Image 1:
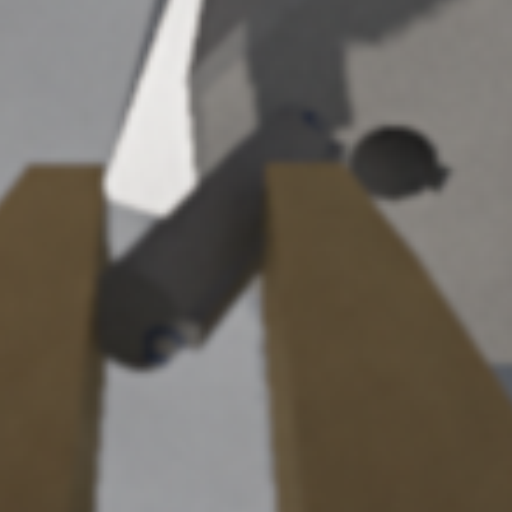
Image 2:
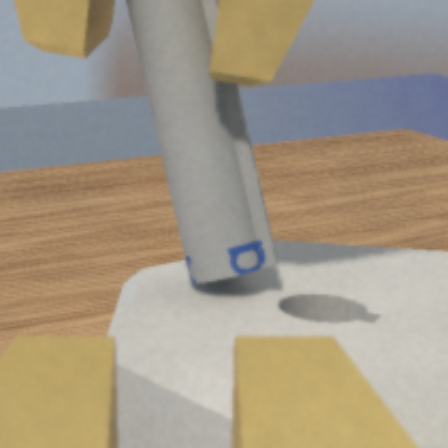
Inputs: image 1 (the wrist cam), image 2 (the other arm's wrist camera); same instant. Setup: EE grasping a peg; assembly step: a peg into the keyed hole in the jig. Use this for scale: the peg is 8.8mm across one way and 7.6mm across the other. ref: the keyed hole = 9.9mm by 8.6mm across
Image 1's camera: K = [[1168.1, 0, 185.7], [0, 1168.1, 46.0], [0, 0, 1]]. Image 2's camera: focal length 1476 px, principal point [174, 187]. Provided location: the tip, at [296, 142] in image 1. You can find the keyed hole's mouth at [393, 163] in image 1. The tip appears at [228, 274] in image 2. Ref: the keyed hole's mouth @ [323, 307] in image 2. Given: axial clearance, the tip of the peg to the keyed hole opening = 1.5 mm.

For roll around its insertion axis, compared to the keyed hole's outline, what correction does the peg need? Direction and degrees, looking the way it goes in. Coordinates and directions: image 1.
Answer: Clockwise 18°
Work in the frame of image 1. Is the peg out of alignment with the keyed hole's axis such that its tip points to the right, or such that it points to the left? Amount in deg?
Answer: Right, 16°
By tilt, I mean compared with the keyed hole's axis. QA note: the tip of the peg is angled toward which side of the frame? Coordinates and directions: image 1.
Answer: Right
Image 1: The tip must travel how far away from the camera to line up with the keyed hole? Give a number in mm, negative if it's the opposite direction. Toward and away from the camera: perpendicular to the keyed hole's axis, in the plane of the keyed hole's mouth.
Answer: +4
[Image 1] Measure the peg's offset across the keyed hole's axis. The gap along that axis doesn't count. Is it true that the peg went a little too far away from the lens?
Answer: No
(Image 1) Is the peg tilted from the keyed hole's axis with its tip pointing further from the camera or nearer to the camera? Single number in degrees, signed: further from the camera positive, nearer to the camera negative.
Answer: +13
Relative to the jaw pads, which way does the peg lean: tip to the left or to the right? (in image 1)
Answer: Right
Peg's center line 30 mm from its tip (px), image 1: [173, 275]
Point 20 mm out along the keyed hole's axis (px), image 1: [410, 297]
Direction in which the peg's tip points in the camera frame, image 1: [0.38, -0.25, 0.89]
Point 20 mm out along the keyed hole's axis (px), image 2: [339, 103]
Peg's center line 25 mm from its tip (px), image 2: [171, 27]
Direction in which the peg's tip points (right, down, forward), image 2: [0.22, 0.97, 0.01]
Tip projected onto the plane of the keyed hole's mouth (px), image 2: [227, 288]
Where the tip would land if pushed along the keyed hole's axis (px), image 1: [296, 134]
